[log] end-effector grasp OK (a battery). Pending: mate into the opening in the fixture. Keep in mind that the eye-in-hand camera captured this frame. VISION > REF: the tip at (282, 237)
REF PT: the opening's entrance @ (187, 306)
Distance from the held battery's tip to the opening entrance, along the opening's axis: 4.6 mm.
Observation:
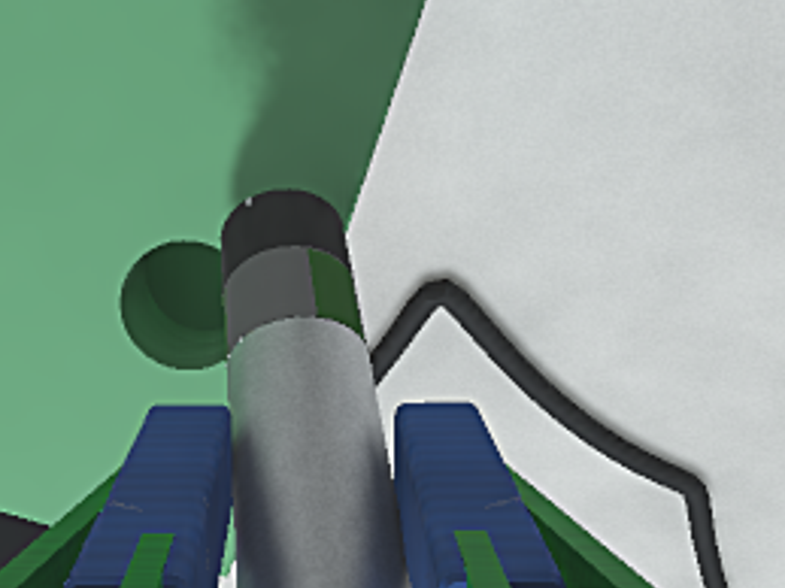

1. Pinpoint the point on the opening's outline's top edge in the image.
(184, 240)
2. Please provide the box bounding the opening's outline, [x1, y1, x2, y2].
[120, 240, 253, 370]
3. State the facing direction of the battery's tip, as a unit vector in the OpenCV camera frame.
[-0.10, -0.70, 0.71]
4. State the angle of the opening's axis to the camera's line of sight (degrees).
16°
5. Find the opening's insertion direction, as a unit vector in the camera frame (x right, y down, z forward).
[0.00, -0.24, 0.97]
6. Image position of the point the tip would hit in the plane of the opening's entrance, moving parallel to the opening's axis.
(283, 231)
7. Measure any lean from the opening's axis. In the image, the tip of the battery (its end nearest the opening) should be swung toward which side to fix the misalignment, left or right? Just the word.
right
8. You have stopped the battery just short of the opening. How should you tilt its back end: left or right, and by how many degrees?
Left, 6°
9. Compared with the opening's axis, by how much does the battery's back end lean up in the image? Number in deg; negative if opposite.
-30
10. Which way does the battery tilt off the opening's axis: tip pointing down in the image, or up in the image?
Up
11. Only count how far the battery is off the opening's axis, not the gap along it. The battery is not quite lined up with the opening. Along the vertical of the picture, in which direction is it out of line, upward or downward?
Upward
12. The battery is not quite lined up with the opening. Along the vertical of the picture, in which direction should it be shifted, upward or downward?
Downward
